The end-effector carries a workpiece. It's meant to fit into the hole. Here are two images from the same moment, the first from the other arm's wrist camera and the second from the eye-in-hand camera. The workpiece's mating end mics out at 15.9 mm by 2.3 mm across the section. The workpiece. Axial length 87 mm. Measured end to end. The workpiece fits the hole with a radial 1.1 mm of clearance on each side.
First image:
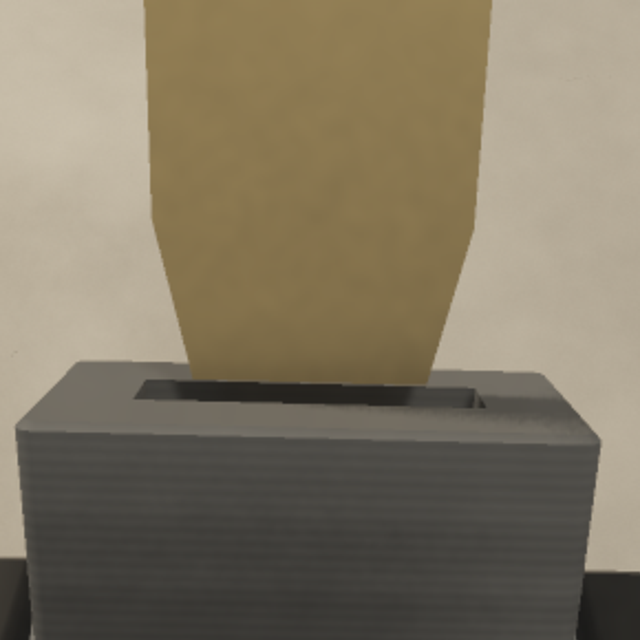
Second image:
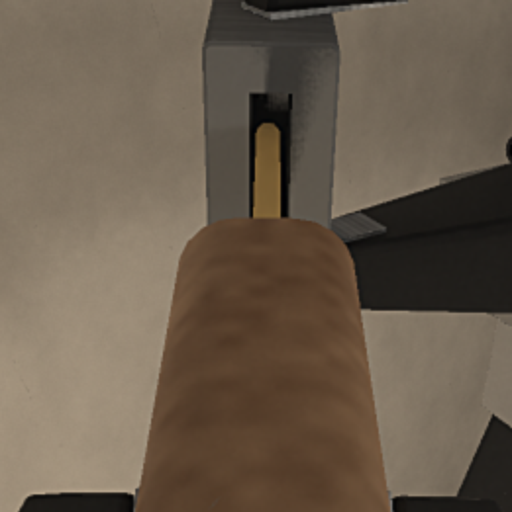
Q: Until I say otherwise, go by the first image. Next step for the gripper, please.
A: It's lined up and straight, so guide it straight in.
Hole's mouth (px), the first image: (310, 393)
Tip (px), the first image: (310, 379)
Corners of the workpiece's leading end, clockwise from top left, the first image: (195, 374), (424, 380), (426, 385), (192, 379)
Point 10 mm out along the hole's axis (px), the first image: (315, 194)
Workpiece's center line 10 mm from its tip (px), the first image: (314, 179)
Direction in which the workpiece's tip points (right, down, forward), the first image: [-0.03, 0.92, 0.40]
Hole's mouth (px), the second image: (269, 176)
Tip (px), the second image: (267, 179)
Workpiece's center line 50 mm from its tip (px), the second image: (264, 430)
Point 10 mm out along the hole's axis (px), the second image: (269, 211)
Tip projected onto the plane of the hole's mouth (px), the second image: (267, 177)
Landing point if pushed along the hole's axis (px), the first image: (309, 392)

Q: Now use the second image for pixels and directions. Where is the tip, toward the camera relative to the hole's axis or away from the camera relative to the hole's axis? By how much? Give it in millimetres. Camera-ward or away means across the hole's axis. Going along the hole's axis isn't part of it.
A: Away, 0.1 mm
